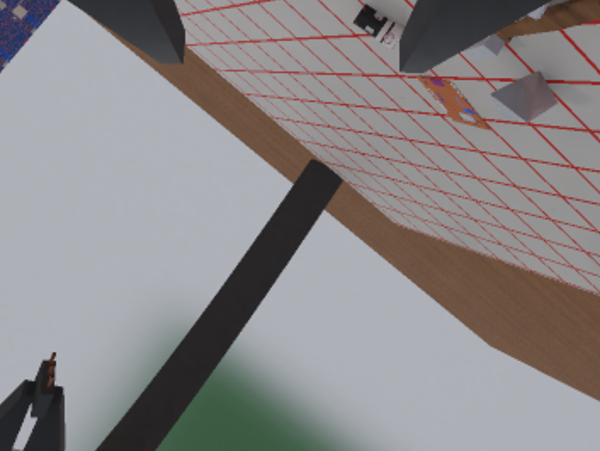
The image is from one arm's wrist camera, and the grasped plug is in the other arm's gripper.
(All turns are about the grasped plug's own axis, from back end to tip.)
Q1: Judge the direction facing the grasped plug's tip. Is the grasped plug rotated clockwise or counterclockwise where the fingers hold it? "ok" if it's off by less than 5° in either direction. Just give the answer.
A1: counterclockwise
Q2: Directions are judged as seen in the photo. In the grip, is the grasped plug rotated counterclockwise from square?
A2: yes
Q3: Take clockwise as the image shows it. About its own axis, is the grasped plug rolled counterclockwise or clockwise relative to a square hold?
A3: counterclockwise
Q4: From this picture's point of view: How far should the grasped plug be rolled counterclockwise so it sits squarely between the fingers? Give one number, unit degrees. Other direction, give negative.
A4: -9
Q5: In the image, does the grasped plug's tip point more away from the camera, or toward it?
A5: toward
